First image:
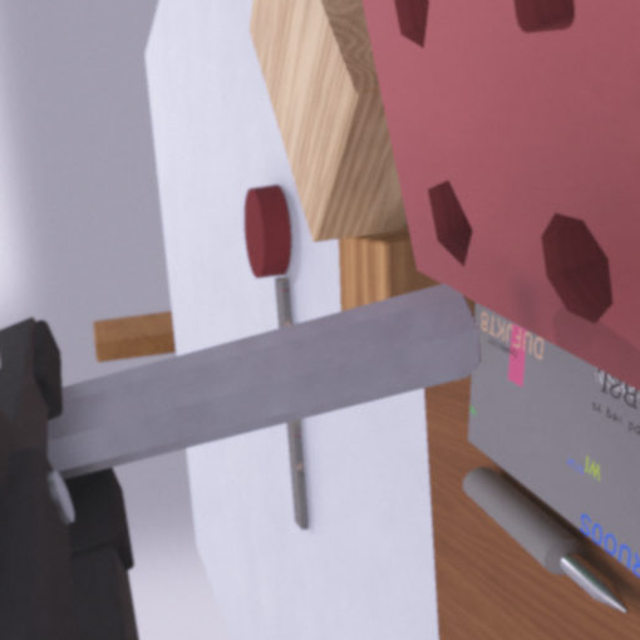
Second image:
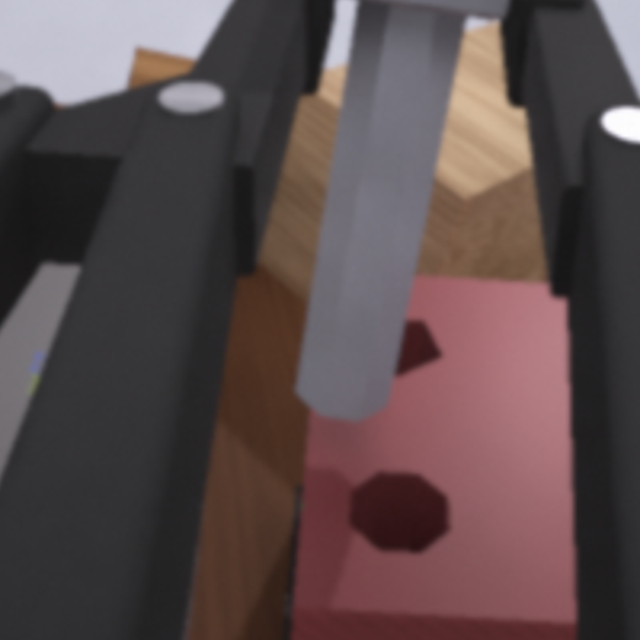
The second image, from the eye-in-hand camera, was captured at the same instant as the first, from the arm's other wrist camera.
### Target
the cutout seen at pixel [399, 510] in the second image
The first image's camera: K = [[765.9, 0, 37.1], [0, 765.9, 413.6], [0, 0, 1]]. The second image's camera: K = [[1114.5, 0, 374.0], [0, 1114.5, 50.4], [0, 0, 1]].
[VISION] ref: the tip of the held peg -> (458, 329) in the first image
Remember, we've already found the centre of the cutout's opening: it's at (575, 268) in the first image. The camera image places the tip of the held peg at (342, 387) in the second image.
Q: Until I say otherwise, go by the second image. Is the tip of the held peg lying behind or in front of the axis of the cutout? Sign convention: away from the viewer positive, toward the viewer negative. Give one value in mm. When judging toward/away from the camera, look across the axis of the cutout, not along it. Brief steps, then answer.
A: The second image: tip at (342, 387), cutout at (399, 510)
The first image: tip at (458, 329), cutout at (575, 268)
Let g be the gap along the axis, d the offset away from the second image's camera, and s the offset to the right in the second image
s ≈ -8.8 mm
In the second image it looks 14.1 mm out along the axis: 0.68 g + 0.74 d + 0.03 s = 14.1
In the first image it looks 14.4 mm out along the axis: 0.9 g + 0.39 d - 0.2 s = 14.4
Solving: g = 9.4 mm, d = 10.8 mm
Final answer: 10.8

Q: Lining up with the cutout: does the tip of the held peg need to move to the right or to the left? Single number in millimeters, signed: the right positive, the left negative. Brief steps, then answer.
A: Tip at (342, 387), cutout at (399, 510)
Gap along the axis ≈ 9.4 mm
Pushed straight in, it lands at (339, 440)
Its miss has a component of 66.7 px to the left
Scale that way ≈ 7.61 px/mm
Offset = 66.7 / 7.61 = 8.8 mm
Final answer: 8.8

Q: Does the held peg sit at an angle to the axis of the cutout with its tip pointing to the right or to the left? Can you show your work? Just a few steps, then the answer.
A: Tip at (342, 387)
50 mm back along its center line: (403, 50)
If it were straight, that would be at (368, 45)
The difference has a component of 35.5 px to the right
At about 8.83 px/mm, that's 35.5 / 8.83 = 4.0 mm
Its back end leans asin(4.0 / 50) = 5° that way, so its tip points to the left
Final answer: Left
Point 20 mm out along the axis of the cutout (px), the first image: (400, 327)
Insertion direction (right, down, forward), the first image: [0.93, -0.32, -0.18]
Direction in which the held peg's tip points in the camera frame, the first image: [0.96, -0.26, -0.14]
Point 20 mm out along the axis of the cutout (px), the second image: (413, 388)
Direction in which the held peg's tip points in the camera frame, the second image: [-0.15, 0.89, 0.43]
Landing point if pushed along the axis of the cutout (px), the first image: (530, 305)

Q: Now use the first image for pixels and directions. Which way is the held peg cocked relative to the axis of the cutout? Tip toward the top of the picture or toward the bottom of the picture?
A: Down

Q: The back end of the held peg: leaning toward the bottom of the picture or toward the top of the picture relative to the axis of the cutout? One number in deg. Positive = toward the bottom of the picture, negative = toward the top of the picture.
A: -4

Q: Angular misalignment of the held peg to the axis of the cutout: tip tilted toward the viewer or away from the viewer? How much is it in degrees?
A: 2° away

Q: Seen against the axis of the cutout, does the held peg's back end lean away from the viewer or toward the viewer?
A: Toward
